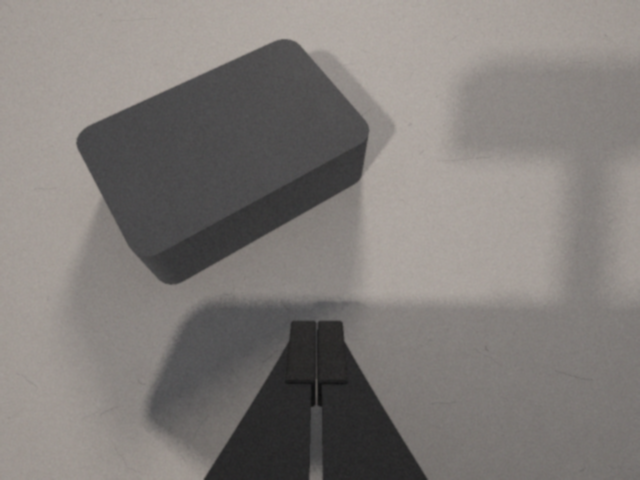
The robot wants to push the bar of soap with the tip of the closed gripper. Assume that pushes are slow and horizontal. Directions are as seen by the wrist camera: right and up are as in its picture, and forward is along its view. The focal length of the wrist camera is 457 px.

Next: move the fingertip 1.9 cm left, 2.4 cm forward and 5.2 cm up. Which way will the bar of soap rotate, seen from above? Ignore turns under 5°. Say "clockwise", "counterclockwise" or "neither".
counterclockwise
